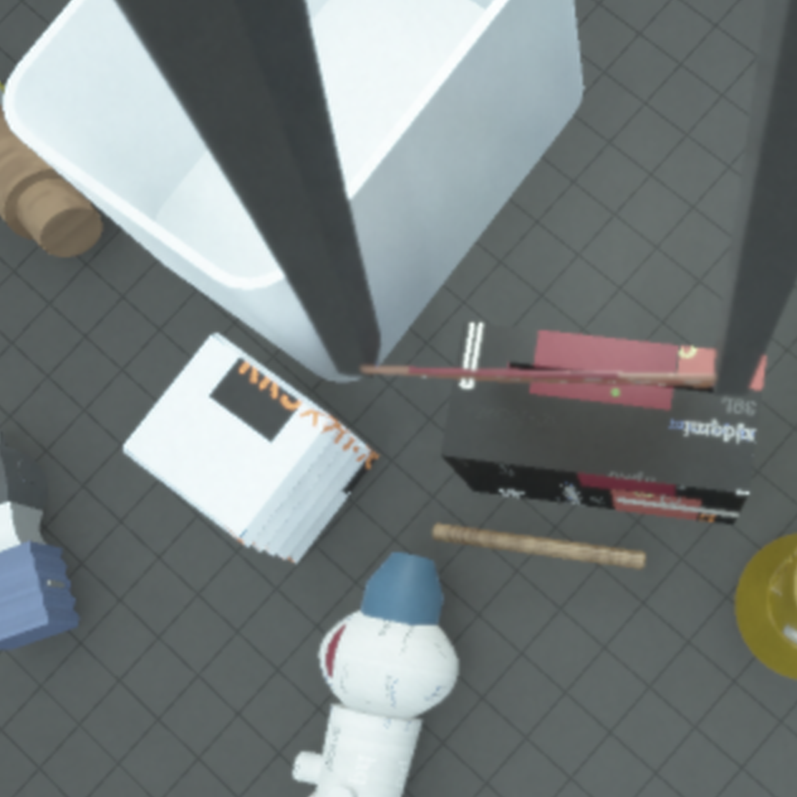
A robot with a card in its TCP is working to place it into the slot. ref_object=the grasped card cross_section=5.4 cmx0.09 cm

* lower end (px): [596, 382]
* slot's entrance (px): [617, 378]
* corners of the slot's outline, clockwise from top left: [513, 363], [724, 387], [723, 393], [512, 368]
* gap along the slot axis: 3.0 mm
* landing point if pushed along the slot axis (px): [597, 386]
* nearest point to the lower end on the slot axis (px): [617, 373]
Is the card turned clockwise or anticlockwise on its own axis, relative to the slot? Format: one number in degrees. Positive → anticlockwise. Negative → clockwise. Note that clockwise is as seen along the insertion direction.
+5
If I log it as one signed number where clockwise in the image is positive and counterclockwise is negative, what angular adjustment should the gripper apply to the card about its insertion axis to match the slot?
5°
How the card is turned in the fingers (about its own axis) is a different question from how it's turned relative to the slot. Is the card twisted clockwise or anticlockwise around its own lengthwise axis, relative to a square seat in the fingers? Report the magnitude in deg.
1° anticlockwise
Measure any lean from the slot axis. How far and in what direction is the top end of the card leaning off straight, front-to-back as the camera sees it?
18° toward the camera
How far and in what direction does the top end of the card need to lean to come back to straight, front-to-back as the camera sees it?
18° away from the camera
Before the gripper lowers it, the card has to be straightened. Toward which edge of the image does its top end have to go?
Right
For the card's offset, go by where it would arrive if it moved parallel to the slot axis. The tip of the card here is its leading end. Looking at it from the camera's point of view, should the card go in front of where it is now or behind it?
behind
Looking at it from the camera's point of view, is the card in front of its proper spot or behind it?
front
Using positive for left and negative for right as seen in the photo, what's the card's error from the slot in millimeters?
+5.3 mm
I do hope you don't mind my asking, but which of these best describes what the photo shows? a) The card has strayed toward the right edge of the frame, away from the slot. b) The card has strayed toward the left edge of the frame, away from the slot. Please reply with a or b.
b
